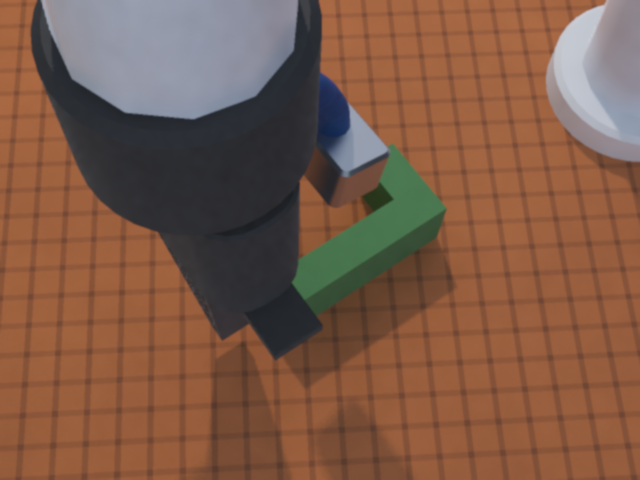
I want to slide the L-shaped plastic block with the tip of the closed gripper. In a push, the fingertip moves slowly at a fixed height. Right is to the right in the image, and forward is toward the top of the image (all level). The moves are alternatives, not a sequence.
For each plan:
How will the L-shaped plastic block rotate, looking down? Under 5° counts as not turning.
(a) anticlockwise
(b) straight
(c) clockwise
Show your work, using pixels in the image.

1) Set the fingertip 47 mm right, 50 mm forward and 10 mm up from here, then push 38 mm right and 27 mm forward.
Center of mass: (365, 240)
Path: (331, 218) to (408, 171)
Looking along the push, its line passes 16 mm left of the center of mass.
Pushing on the left turns it clockwise.
Answer: c

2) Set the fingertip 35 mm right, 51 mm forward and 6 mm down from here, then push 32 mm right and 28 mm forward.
Center of mass: (365, 240)
Path: (306, 231) to (370, 181)
Looking along the push, its line passes 25 mm left of the center of mass.
Pushing on the left turns it clockwise.
Answer: c

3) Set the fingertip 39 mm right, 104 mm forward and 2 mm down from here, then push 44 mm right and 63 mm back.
Center of mass: (365, 240)
Path: (314, 132) to (405, 246)
Looking along the push, its line passes 15 mm left of the center of mass.
Pushing on the left turns it clockwise.
Answer: c
